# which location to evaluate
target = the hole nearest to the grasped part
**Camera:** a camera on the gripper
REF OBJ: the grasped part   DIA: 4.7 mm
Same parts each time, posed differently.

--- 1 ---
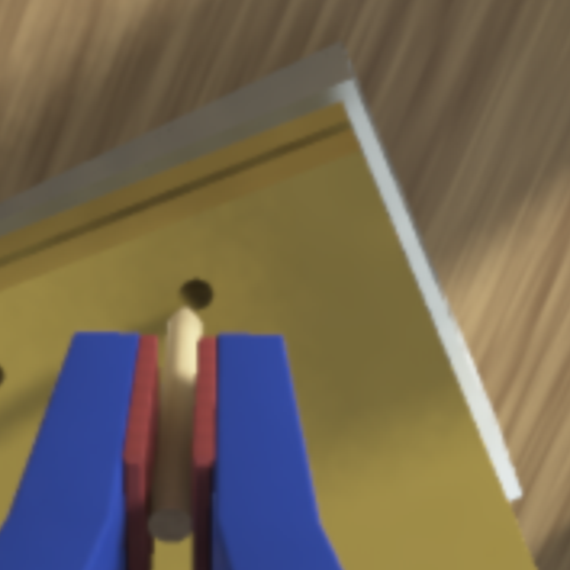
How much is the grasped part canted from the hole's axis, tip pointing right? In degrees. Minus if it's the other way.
1.2
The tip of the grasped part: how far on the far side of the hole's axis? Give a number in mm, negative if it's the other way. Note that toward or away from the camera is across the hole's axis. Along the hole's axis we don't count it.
3

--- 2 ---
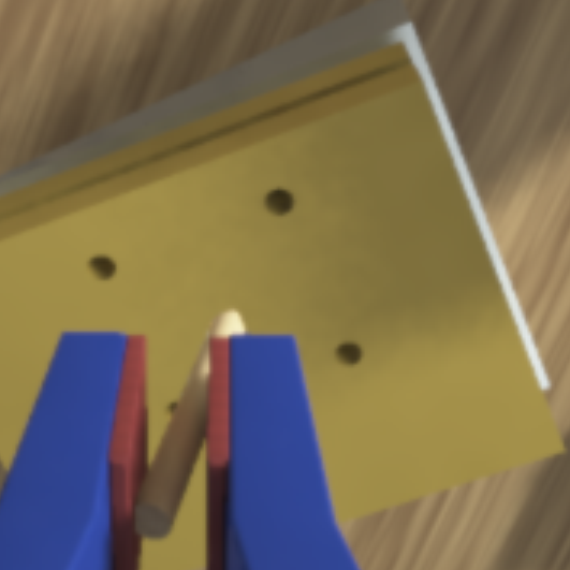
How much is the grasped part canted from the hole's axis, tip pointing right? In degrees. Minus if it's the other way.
14.1
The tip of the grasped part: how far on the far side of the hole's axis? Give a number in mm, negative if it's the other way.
3

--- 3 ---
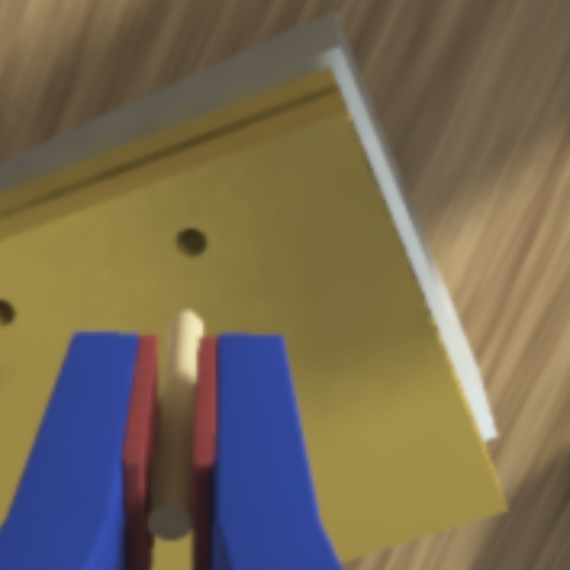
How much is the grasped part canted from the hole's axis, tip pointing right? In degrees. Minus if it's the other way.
0.5
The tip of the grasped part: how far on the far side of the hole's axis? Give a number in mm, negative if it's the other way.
4

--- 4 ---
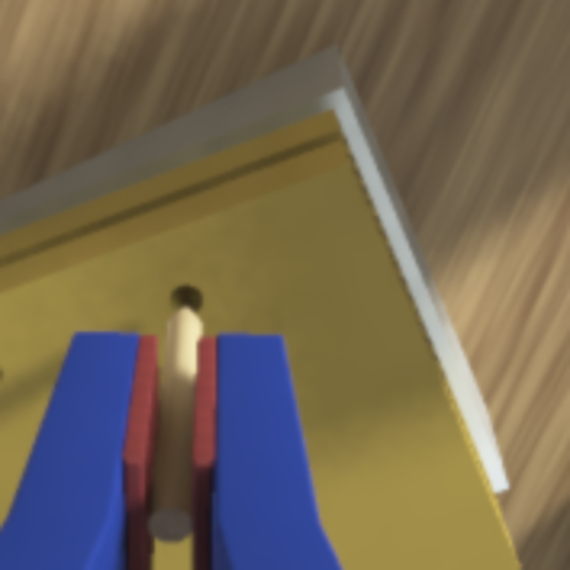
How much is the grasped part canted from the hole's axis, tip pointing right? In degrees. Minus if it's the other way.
0.0
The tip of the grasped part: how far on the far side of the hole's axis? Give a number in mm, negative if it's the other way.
0

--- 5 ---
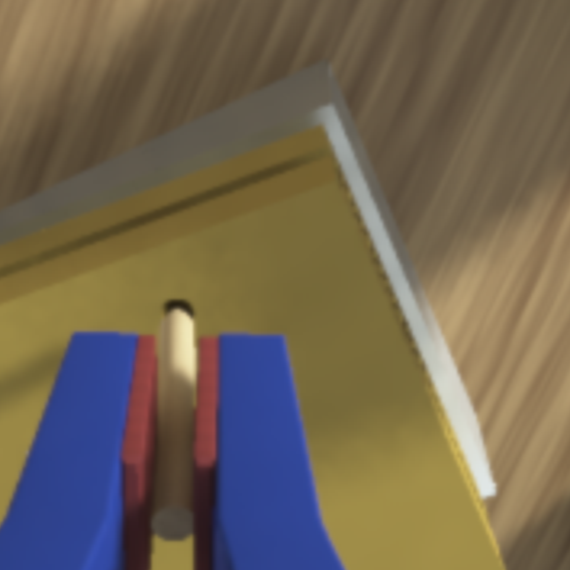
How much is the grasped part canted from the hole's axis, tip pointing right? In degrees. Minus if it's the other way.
-2.4
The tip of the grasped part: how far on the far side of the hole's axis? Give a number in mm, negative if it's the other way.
-3

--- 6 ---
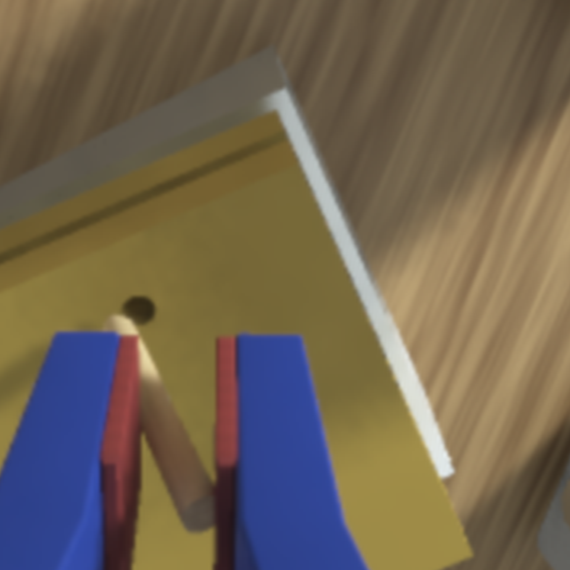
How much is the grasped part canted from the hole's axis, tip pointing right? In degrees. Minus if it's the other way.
-15.5
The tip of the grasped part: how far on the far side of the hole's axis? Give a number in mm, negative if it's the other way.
0

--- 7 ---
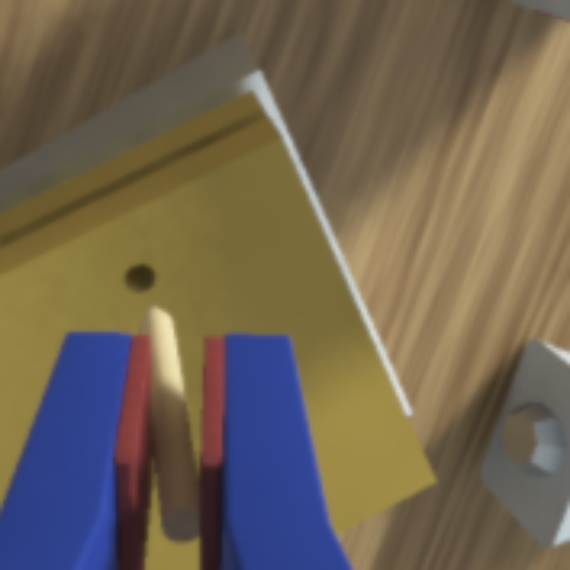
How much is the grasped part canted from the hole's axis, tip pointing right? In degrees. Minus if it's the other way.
3.5
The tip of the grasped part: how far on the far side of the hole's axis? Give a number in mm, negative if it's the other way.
-3

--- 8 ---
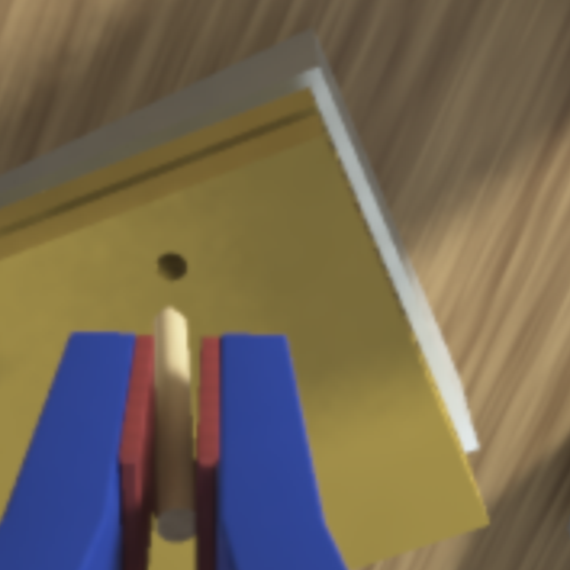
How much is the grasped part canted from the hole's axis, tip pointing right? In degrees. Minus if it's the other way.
-3.9
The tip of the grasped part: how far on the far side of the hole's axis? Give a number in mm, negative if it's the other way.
0
